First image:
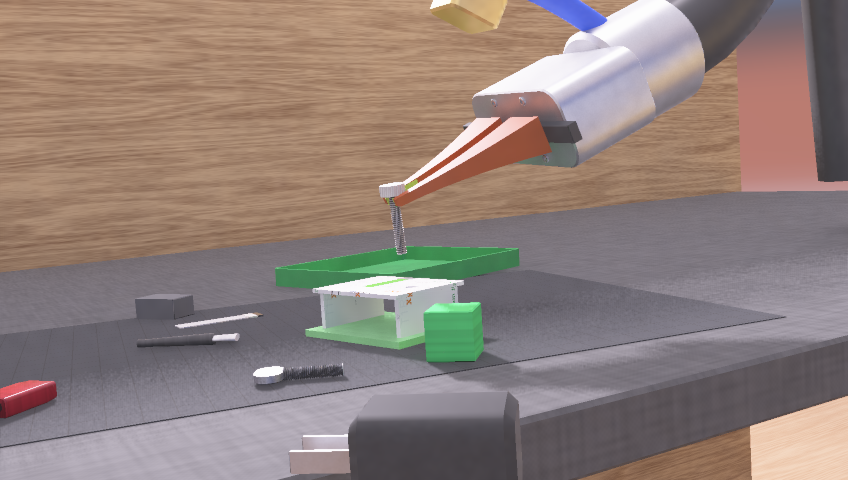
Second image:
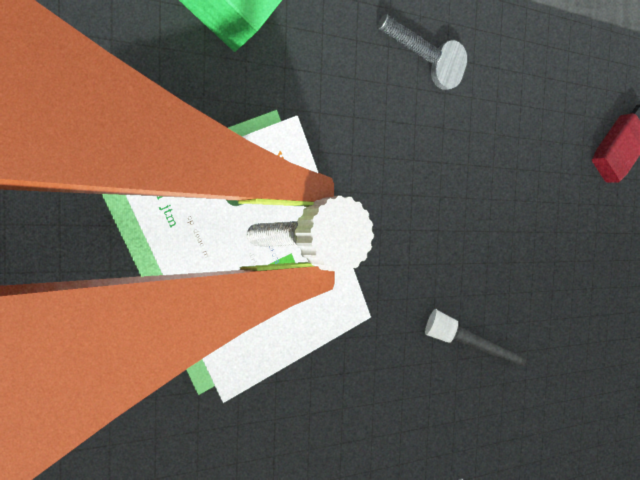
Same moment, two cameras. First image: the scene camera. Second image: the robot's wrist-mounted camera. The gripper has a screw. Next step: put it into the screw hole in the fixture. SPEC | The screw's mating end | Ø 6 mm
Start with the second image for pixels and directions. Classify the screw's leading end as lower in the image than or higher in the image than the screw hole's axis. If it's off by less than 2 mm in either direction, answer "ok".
lower
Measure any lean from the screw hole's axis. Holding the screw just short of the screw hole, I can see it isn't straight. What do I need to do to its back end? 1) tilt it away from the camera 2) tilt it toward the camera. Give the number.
2
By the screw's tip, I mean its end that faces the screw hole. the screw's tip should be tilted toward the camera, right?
no
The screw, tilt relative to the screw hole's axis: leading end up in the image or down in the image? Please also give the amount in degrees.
down, 4°
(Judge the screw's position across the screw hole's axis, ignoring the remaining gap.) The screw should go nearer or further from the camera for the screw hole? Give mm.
Nearer, 0.8 mm.
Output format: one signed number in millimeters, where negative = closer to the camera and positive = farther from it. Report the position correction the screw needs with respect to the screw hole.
-0.8
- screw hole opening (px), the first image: x=411, y=286
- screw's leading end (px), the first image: x=402, y=253
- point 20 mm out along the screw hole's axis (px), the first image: x=409, y=250
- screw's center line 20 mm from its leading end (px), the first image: x=396, y=218
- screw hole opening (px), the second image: x=236, y=193
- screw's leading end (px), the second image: x=256, y=234
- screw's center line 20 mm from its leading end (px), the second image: x=294, y=234
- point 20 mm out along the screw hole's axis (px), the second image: x=259, y=192
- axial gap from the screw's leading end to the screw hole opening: 0.0180 m
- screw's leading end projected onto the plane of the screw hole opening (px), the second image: x=236, y=230
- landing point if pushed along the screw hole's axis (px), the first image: x=404, y=284
